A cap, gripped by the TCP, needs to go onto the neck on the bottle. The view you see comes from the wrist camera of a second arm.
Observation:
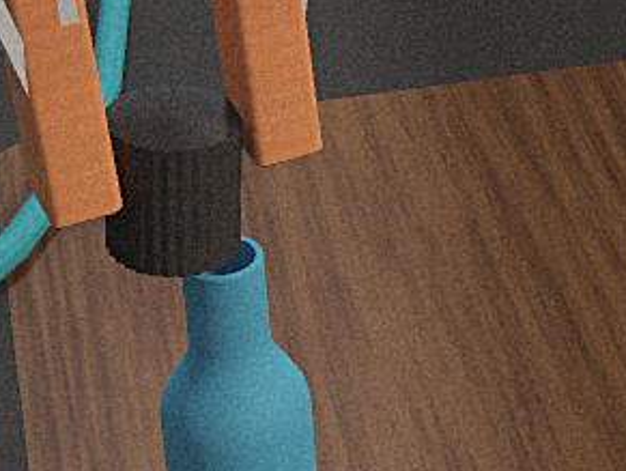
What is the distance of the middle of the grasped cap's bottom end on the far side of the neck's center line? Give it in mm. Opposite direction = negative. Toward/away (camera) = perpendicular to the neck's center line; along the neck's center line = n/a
-5.5
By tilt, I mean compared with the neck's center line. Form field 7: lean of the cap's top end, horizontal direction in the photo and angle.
Right, 5°
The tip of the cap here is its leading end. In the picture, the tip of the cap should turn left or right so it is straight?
right
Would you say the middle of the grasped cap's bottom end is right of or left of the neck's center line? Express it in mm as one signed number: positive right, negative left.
-6.0
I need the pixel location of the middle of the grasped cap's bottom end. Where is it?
[173, 241]
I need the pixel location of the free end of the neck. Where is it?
[221, 256]
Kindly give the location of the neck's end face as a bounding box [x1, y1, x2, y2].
[180, 233, 262, 279]
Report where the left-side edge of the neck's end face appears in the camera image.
[179, 260]
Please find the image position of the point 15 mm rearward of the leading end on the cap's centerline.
[172, 140]
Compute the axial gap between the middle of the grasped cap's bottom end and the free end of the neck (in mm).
6.8 mm
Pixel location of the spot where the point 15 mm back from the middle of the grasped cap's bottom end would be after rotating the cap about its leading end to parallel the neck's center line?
[162, 141]
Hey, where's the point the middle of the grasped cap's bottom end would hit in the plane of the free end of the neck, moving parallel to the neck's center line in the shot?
[177, 284]
